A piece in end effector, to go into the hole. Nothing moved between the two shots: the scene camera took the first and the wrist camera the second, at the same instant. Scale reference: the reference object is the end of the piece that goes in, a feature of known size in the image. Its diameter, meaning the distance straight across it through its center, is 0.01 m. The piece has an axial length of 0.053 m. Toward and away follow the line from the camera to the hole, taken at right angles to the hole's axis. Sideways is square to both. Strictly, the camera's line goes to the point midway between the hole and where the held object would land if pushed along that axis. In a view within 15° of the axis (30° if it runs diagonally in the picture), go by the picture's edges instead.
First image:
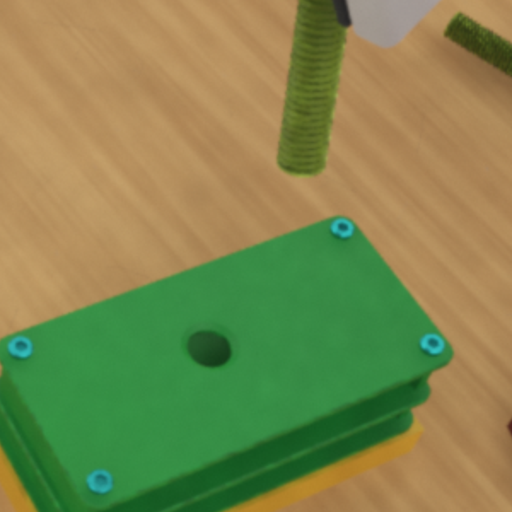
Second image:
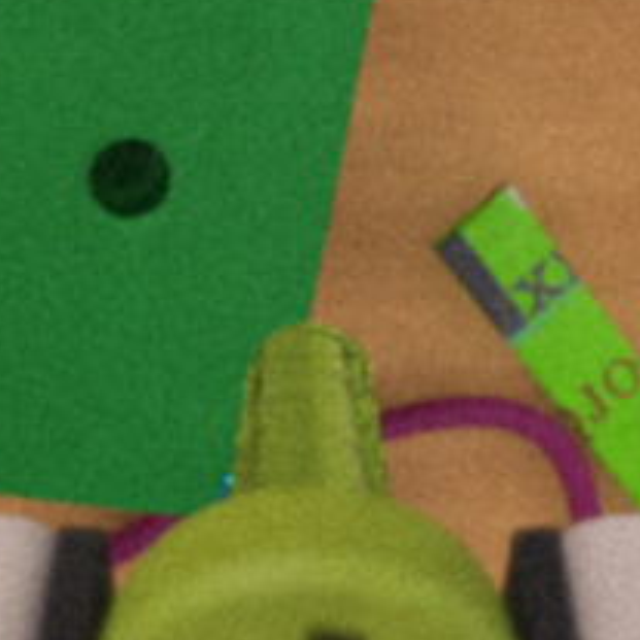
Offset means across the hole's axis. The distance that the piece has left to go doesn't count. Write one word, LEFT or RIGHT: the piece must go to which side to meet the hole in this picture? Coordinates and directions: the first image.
LEFT

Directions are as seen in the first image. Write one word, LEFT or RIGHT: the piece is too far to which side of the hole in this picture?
RIGHT

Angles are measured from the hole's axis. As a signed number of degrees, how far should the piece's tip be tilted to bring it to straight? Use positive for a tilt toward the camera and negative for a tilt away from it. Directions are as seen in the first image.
-11°

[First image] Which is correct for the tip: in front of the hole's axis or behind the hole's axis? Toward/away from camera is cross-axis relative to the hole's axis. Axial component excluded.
In front

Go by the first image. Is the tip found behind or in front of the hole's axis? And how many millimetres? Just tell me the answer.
3.4 mm in front

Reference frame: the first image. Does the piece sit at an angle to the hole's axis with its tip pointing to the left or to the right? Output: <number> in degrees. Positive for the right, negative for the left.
10

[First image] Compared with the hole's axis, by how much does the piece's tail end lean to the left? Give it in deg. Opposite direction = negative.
10
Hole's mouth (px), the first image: (210, 346)
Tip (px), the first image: (300, 164)
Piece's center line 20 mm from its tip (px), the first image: (314, 75)
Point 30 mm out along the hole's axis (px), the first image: (235, 270)
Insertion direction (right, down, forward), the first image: [-0.09, 0.55, 0.83]
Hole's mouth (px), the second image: (130, 181)
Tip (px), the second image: (309, 378)
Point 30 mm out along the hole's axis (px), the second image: (160, 244)
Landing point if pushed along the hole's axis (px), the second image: (179, 178)
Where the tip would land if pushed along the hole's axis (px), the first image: (228, 364)
